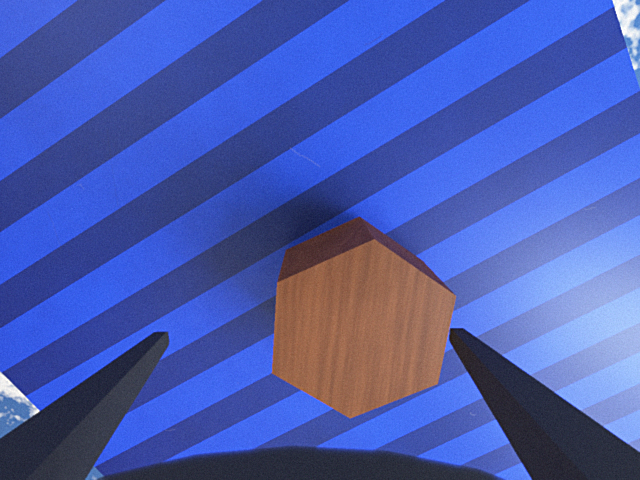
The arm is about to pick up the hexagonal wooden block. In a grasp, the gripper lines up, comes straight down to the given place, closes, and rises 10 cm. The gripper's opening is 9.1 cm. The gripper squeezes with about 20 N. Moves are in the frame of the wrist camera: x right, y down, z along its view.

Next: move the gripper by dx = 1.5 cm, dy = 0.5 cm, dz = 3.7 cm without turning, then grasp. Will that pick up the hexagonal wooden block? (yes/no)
yes
